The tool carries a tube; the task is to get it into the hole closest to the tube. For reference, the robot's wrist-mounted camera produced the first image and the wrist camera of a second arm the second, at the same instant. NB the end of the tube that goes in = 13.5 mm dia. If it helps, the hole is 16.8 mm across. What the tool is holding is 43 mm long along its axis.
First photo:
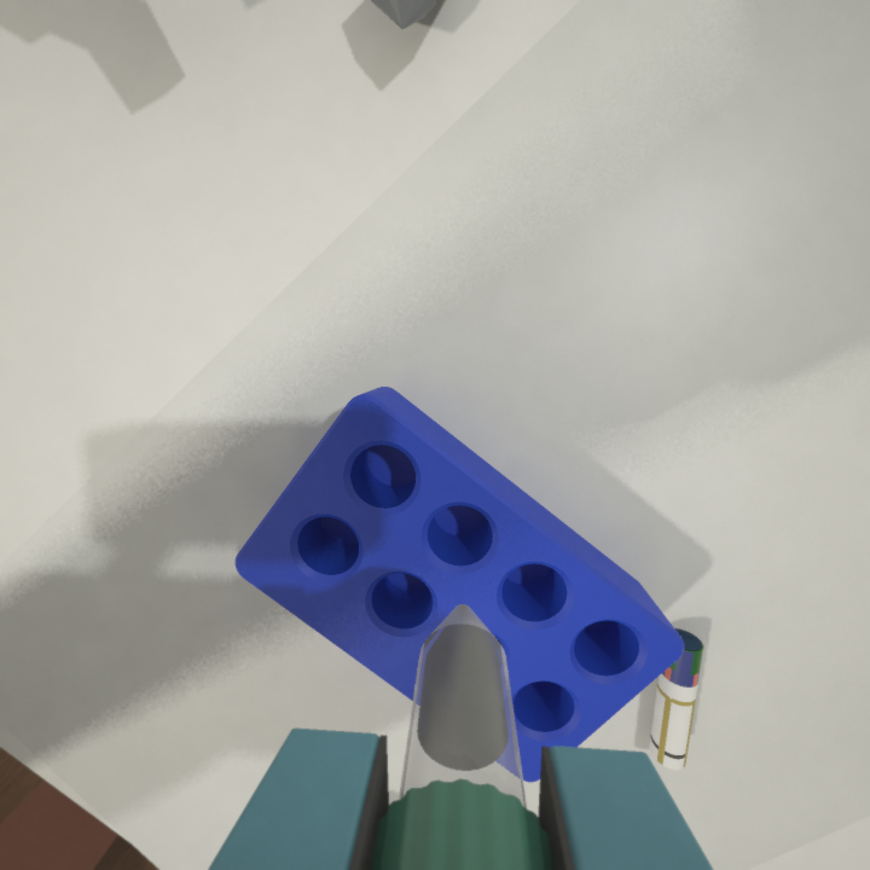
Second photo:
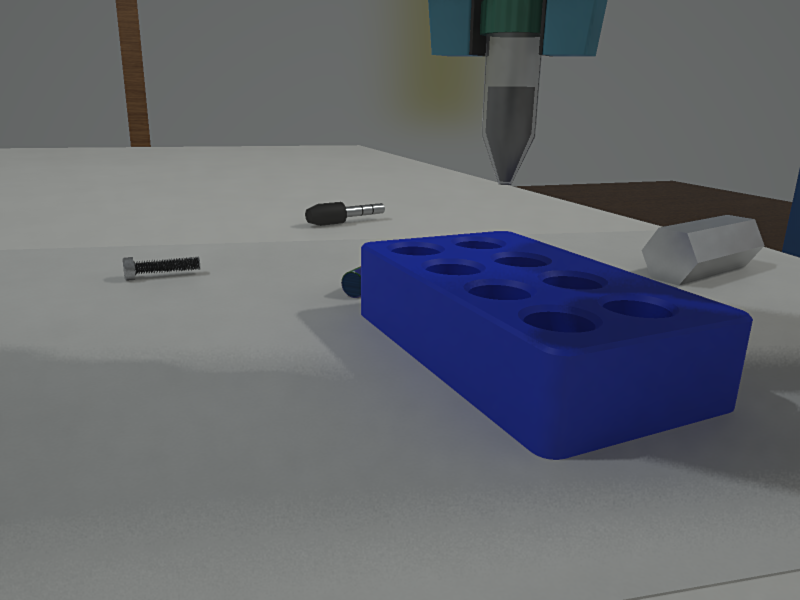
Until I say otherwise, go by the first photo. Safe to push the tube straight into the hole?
Yes. It's lined up and straight, so slide it straight in.
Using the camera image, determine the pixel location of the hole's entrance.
[459, 538]
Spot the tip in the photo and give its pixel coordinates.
[462, 612]
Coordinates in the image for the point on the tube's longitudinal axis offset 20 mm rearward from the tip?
[462, 706]
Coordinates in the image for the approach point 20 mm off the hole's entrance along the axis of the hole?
[458, 583]
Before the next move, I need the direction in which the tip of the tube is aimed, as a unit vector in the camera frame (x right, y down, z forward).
[0.07, -0.20, 0.98]
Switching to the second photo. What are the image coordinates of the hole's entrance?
[500, 288]
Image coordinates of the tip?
[504, 184]
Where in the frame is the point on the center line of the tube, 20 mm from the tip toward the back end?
[510, 103]
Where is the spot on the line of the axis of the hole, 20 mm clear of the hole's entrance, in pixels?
[505, 215]
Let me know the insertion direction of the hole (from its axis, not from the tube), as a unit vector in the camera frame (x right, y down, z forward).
[-0.02, 0.95, 0.31]
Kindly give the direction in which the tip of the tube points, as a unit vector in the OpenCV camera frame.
[-0.02, 0.95, 0.31]
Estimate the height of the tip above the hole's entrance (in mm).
28
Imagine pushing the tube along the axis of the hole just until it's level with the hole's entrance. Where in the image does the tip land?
[497, 287]
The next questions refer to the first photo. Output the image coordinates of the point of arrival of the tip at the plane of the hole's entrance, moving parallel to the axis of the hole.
[463, 542]
